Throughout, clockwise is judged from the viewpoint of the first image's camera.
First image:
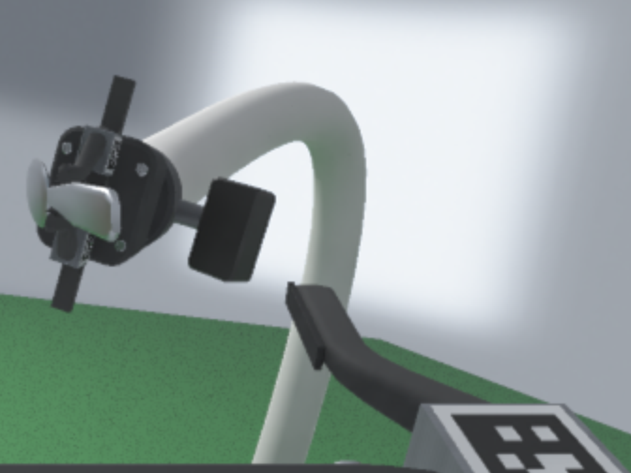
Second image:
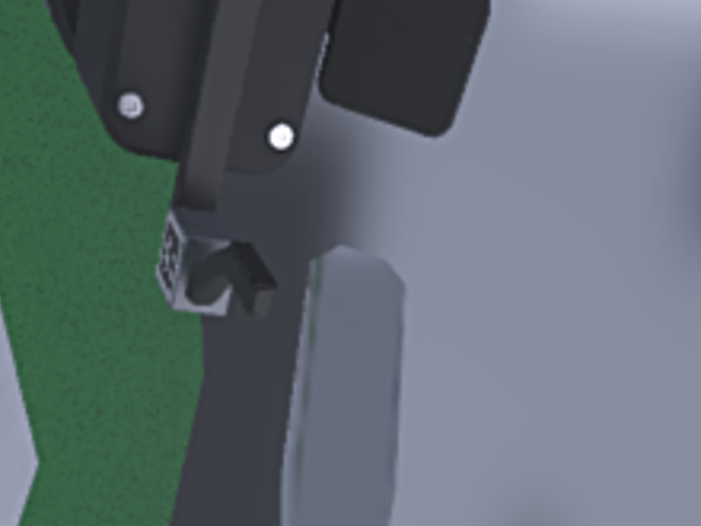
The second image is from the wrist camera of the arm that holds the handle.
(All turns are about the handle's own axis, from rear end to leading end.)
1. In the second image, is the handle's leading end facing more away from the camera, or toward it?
away

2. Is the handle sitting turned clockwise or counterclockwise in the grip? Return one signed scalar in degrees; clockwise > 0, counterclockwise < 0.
-17.3

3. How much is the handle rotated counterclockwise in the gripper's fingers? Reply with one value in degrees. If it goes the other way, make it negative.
17.3
